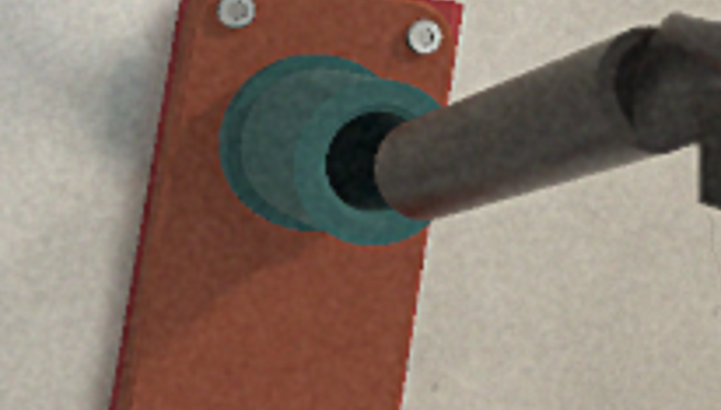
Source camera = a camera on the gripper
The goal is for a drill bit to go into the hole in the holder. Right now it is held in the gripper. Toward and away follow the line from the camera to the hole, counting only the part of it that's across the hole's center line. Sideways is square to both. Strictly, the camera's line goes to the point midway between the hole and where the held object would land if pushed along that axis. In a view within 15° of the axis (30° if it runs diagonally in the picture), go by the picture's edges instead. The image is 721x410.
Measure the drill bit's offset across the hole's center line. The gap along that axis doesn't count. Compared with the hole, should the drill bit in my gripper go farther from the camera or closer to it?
It should go farther from the camera.

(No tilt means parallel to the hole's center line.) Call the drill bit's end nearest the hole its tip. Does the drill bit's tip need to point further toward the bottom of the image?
No

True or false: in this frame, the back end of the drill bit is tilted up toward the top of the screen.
True
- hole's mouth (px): (379, 162)
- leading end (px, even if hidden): (421, 170)
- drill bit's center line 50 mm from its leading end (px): (631, 97)
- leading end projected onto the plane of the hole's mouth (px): (362, 152)
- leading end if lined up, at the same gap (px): (440, 182)
